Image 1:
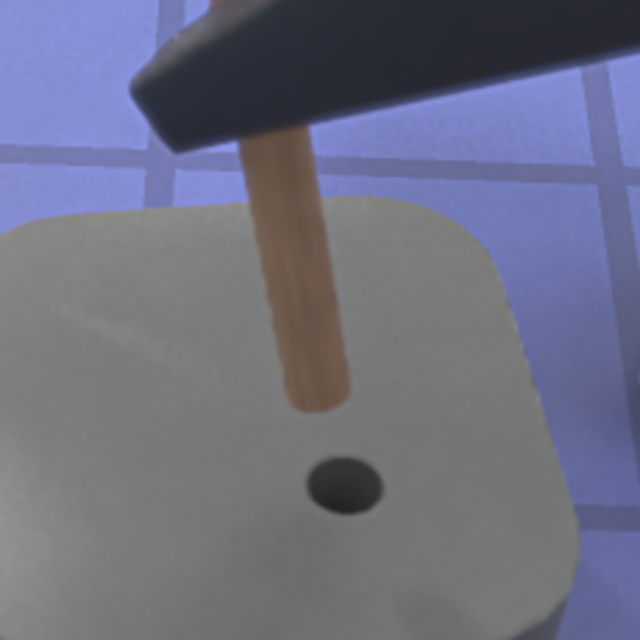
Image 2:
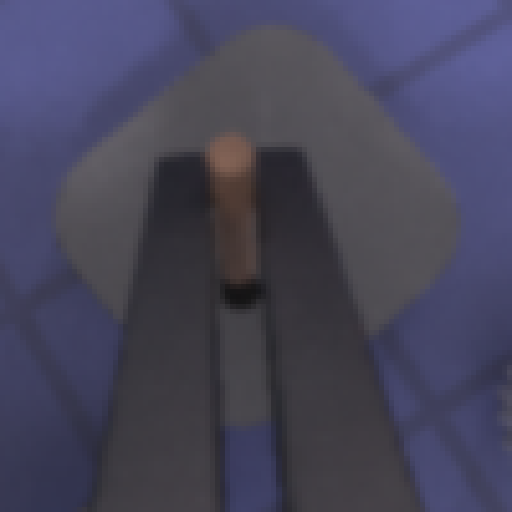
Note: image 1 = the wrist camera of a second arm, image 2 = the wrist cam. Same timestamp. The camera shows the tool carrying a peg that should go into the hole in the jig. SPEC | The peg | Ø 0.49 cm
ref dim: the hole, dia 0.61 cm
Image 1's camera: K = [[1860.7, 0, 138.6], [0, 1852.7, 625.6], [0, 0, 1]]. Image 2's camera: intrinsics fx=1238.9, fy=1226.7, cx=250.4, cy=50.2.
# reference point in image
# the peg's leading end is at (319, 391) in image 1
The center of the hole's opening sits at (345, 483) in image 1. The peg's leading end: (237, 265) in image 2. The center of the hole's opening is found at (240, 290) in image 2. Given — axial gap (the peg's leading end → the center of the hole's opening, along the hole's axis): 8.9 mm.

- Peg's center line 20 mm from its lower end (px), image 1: (278, 165)
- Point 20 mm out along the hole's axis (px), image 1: (371, 296)
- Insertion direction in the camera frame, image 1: [0.00, 0.59, 0.80]
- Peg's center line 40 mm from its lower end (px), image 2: (230, 156)
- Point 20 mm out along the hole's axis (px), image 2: (239, 284)
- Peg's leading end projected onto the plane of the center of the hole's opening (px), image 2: (238, 269)
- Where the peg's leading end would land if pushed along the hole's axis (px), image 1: (310, 469)

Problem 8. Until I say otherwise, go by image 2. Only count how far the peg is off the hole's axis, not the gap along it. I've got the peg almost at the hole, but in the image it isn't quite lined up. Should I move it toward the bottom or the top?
bottom

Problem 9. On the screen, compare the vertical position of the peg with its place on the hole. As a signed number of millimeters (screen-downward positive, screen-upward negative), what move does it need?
+3.1 mm

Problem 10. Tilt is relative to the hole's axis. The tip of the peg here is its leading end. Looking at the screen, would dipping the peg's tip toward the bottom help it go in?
No

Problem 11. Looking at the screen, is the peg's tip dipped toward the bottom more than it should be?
Yes

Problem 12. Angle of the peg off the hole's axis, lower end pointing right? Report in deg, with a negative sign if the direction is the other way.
+1

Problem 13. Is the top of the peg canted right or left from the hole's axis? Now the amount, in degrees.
Left, 1°

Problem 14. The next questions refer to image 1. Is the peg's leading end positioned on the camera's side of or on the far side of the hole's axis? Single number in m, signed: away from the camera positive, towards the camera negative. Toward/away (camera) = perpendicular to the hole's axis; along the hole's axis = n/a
+0.0011
